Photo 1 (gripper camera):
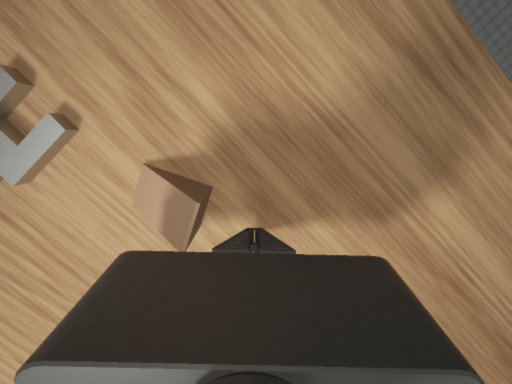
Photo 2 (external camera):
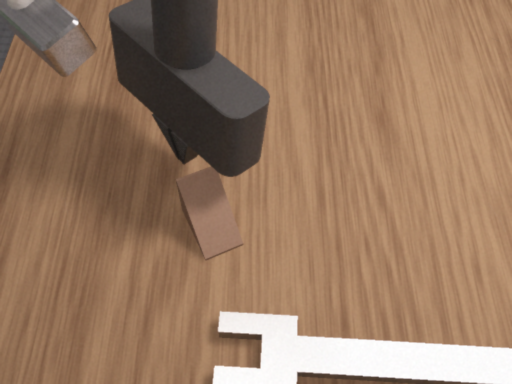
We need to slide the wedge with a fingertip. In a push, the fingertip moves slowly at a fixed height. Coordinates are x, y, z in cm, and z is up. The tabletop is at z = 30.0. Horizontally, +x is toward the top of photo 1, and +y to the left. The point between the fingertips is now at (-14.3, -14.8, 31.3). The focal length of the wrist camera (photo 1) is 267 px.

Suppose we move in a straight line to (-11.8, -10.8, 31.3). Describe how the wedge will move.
It slides, and turns counterclockwise by about 15° (seen from above).
